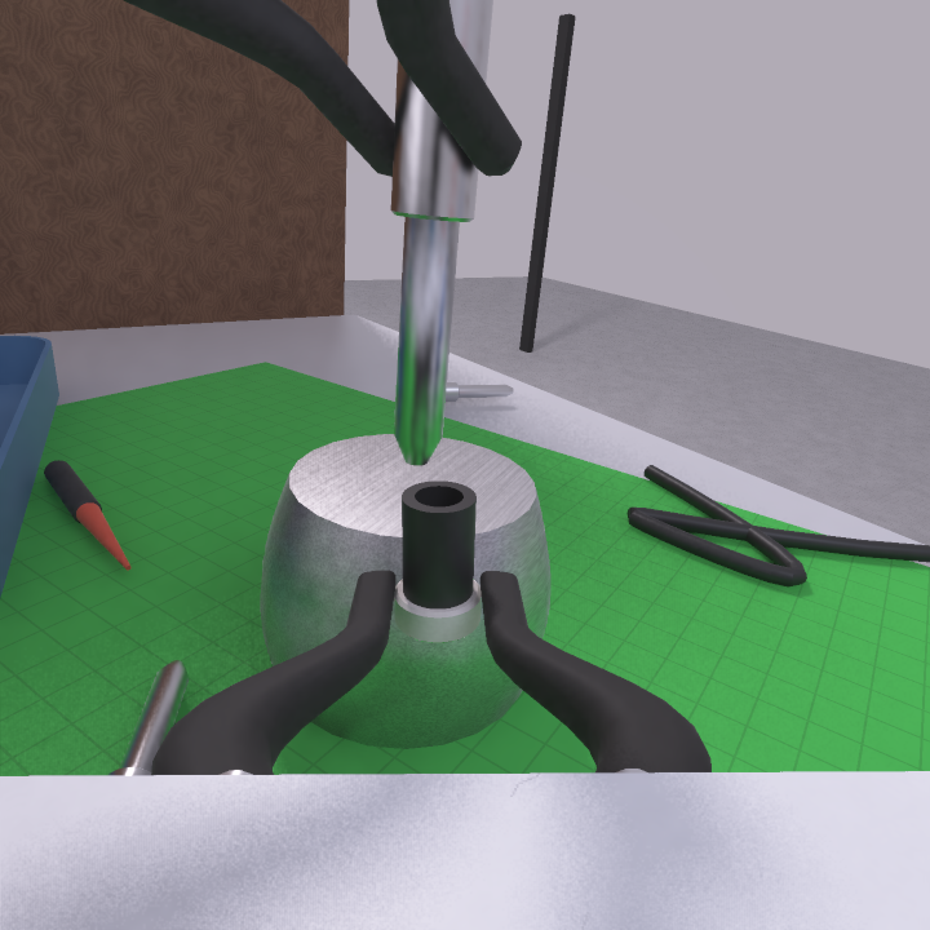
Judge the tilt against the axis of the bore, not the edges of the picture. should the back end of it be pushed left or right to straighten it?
left
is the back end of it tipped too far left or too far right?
right
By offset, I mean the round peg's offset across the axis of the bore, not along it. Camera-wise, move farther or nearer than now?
Farther
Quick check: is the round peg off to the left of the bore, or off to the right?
It's off to the left.
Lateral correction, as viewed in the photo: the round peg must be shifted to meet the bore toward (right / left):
Right
